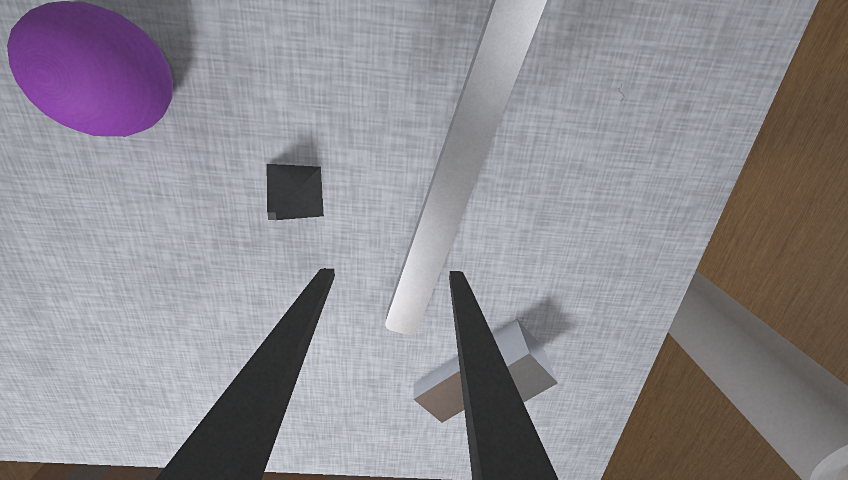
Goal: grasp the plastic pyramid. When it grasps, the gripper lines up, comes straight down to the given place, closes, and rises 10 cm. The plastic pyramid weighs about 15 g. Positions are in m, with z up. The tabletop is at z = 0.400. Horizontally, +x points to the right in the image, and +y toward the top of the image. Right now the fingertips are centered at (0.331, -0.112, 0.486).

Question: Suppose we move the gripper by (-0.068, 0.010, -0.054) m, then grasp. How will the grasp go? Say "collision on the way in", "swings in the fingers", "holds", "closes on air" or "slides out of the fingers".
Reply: holds

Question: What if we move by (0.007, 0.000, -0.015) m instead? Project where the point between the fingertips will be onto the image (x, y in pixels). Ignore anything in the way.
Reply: (410, 256)

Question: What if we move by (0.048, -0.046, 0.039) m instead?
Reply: (516, 429)

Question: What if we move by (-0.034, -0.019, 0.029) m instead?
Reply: (298, 358)

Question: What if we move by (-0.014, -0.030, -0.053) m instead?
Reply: (375, 271)

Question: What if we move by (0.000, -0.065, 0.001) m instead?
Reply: (396, 387)

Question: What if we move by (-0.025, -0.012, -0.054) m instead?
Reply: (355, 242)

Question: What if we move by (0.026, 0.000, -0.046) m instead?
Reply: (446, 228)

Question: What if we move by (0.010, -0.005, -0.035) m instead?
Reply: (416, 246)
